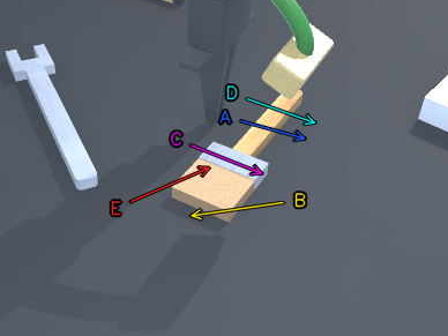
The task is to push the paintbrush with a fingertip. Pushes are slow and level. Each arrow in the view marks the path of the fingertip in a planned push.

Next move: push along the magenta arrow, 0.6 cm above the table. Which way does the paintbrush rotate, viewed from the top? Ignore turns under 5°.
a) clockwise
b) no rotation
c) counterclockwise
c
